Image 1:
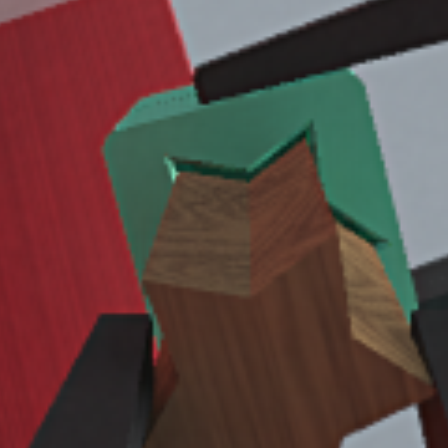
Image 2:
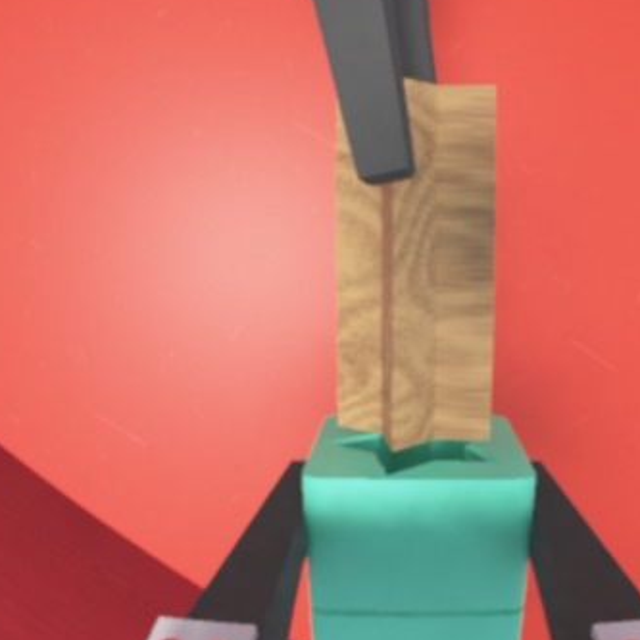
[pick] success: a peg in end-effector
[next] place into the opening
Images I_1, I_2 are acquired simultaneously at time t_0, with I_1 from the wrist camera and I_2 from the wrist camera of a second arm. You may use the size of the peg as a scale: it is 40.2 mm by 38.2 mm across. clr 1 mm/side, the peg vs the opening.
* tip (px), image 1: (263, 240)
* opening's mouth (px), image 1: (264, 236)
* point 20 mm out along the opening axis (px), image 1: (265, 259)
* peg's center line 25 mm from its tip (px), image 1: (265, 271)
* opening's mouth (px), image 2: (417, 443)
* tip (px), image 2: (418, 425)
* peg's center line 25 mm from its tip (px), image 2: (419, 331)
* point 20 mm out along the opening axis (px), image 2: (418, 368)
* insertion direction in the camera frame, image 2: [-0.01, 0.98, 0.20]
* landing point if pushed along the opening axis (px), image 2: (418, 443)
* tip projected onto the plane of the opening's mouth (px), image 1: (263, 235)

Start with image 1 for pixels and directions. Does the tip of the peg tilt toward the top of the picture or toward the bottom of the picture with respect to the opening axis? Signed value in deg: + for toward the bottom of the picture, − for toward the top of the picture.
-0.2
